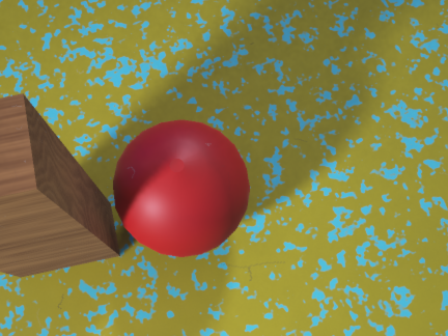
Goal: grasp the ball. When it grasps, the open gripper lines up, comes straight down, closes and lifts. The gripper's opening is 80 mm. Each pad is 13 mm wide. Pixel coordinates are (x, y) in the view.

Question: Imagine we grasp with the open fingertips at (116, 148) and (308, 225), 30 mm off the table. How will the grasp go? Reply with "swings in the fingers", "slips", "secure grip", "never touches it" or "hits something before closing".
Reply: secure grip
